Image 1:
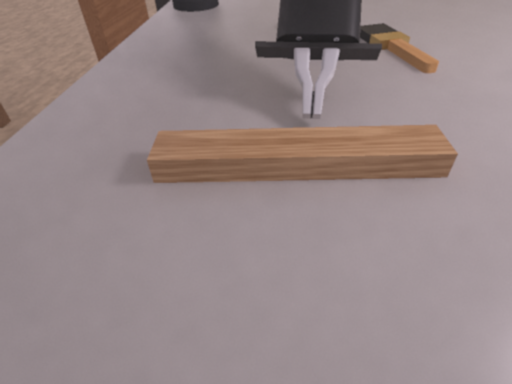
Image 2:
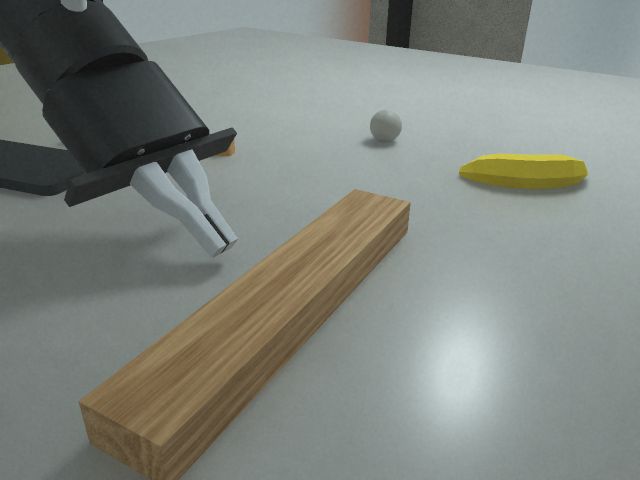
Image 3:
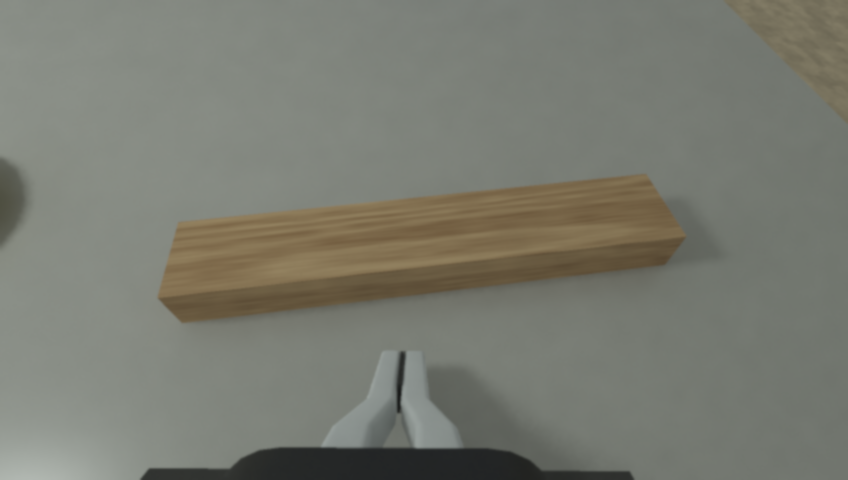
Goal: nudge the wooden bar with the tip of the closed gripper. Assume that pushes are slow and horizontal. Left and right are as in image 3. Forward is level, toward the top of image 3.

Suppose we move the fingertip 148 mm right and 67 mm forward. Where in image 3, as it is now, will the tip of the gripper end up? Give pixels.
(709, 230)

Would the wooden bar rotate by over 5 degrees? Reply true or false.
false
